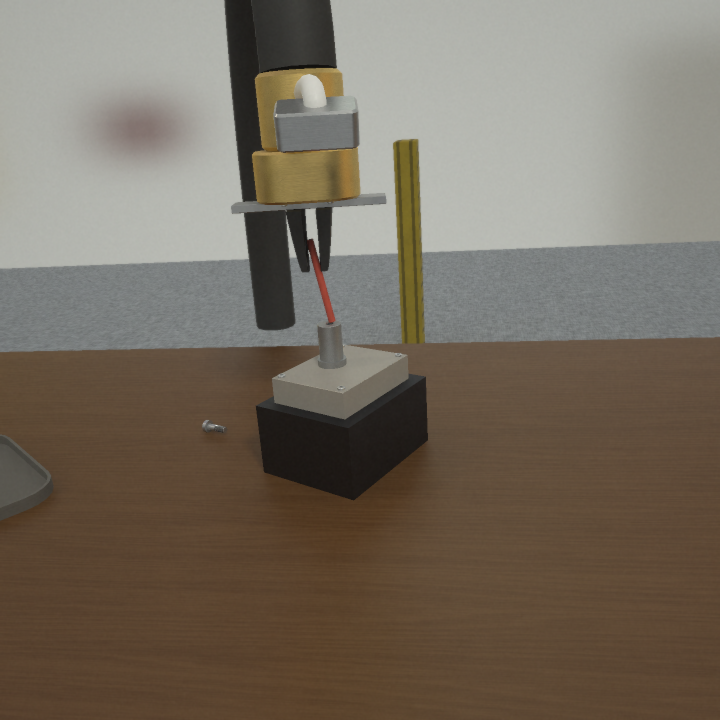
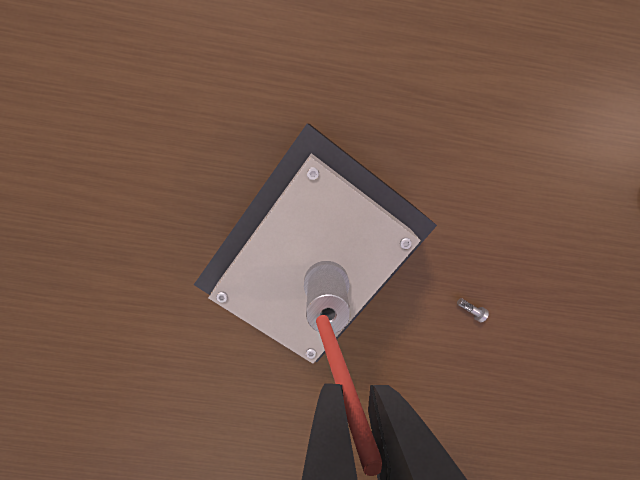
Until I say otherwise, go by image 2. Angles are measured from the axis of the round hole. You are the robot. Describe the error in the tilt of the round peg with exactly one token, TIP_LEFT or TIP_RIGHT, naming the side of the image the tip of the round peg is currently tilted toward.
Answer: TIP_LEFT
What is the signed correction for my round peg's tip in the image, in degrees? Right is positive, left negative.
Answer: 11°
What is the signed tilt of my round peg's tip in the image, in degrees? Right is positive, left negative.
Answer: -11°
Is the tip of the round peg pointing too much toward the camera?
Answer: Yes
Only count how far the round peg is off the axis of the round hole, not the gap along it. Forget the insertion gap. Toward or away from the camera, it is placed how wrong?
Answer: Too far away from the camera
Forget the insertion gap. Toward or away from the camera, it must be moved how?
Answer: Toward the camera
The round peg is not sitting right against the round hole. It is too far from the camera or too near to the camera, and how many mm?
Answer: Too far from the camera, by 2 mm.
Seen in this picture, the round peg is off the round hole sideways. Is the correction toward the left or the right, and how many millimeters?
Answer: Toward the right, 3 mm
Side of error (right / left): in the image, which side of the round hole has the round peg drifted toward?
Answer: Left
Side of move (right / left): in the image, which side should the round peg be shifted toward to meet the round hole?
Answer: Right
